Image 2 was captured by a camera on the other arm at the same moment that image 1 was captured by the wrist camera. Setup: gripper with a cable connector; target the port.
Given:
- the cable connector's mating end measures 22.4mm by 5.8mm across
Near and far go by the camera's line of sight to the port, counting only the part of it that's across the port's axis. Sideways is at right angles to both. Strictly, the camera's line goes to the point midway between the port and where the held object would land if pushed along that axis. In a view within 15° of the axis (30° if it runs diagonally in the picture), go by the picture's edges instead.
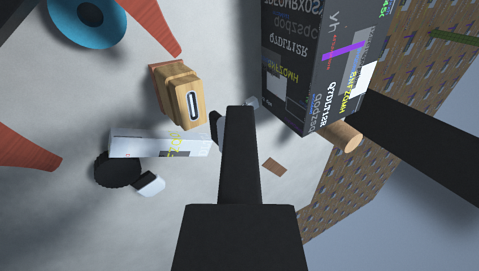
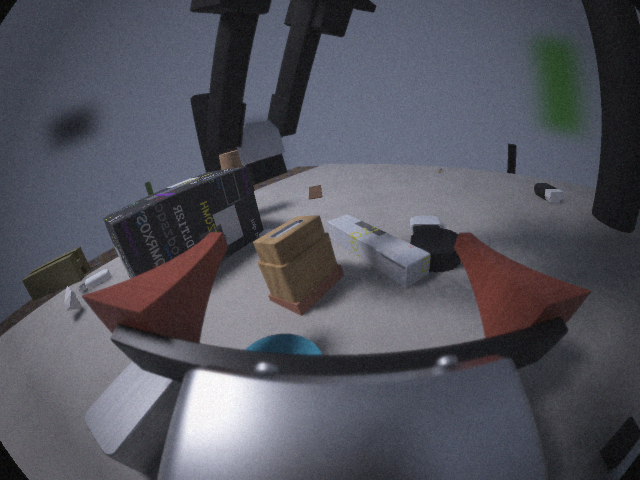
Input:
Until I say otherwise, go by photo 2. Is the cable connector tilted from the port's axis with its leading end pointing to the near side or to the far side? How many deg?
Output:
0°

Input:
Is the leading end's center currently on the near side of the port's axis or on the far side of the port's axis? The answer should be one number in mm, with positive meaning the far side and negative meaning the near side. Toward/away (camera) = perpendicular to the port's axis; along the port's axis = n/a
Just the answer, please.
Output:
-0.1

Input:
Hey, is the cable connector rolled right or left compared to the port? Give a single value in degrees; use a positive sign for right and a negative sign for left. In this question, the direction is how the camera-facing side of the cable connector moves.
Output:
0
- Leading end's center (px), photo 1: [213, 125]
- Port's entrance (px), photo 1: [192, 106]
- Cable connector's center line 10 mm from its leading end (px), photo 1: [222, 133]
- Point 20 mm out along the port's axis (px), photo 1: [207, 119]
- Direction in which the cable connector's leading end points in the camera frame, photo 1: [-0.60, -0.50, 0.62]
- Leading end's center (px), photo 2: [271, 178]
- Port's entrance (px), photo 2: [287, 228]
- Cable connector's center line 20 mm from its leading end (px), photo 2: [259, 142]
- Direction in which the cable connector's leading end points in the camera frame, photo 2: [0.27, 0.90, 0.34]
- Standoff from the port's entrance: 28.6 mm
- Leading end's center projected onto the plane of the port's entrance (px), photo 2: [287, 228]
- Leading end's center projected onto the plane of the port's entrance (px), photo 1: [192, 106]
